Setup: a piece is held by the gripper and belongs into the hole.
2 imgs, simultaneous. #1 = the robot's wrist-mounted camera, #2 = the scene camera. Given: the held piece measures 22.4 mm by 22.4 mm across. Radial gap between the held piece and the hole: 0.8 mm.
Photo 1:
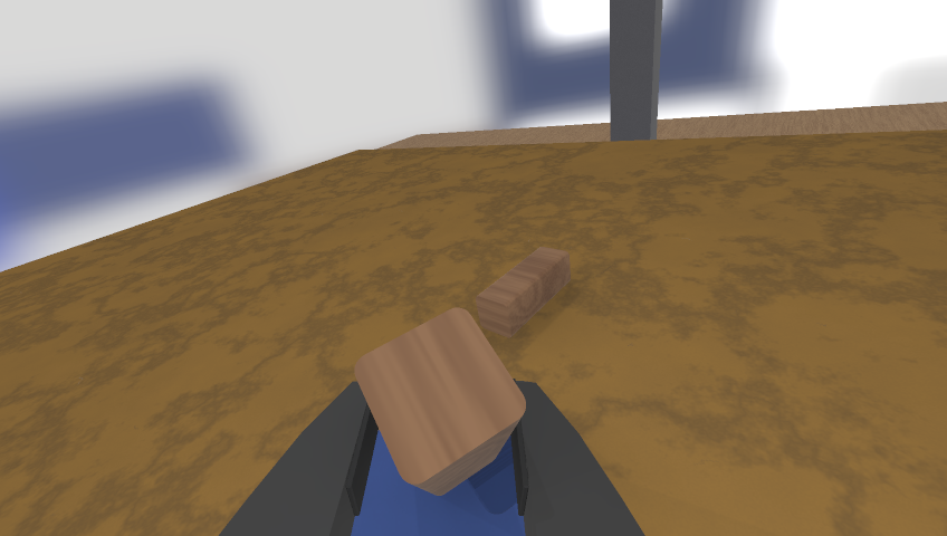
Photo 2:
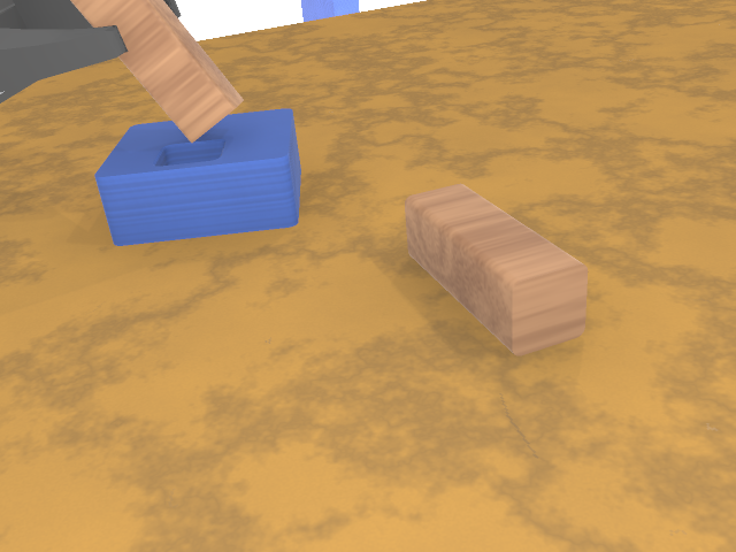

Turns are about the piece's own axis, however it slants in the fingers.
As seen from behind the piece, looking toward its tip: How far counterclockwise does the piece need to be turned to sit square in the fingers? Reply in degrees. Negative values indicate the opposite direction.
-31
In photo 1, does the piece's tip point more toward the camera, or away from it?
Away
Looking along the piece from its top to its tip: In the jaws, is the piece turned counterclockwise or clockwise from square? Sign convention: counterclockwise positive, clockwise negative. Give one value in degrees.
31
